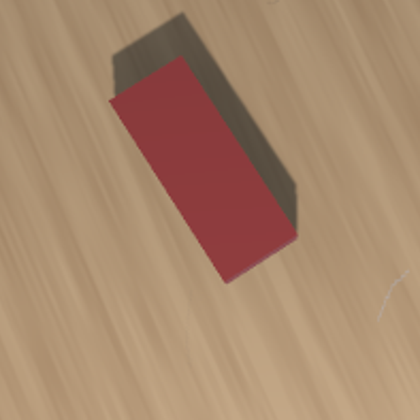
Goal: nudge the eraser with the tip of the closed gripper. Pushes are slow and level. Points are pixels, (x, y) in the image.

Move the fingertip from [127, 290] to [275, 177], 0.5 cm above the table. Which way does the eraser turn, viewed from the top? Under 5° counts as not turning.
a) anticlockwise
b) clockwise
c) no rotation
a
